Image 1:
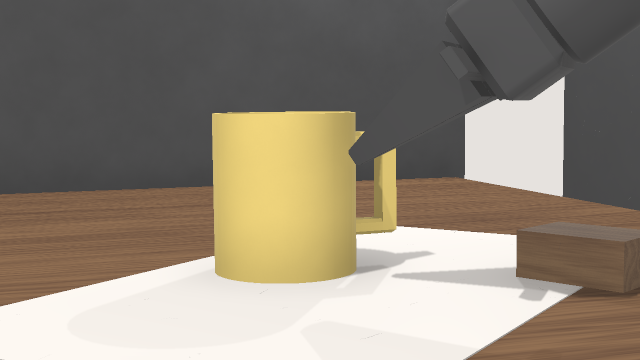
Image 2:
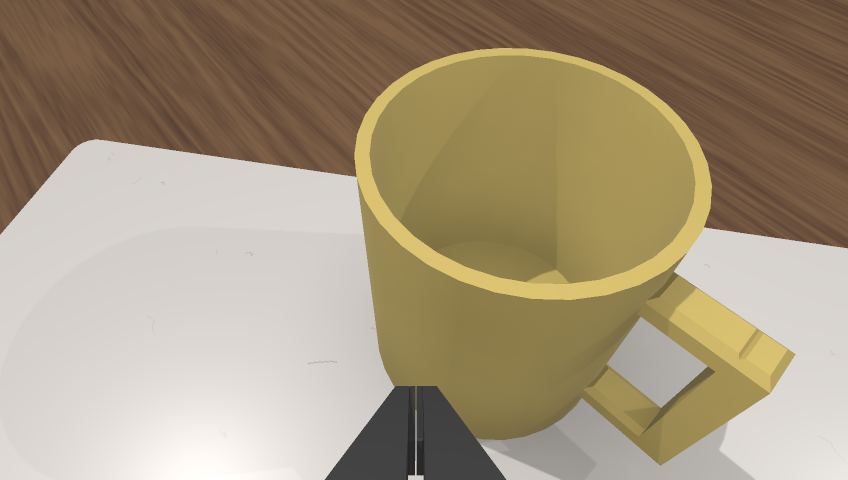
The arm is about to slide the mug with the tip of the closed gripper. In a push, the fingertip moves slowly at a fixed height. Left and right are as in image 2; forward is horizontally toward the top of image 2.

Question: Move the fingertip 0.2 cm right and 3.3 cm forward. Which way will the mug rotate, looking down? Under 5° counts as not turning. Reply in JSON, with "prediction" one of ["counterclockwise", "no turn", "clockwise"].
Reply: {"prediction": "clockwise"}

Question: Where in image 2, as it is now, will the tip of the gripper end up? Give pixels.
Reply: (427, 270)

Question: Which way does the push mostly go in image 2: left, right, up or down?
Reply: up

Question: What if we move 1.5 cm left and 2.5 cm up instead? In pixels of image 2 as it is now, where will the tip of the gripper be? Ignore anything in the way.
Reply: (329, 352)

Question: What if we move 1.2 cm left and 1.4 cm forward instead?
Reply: (363, 341)
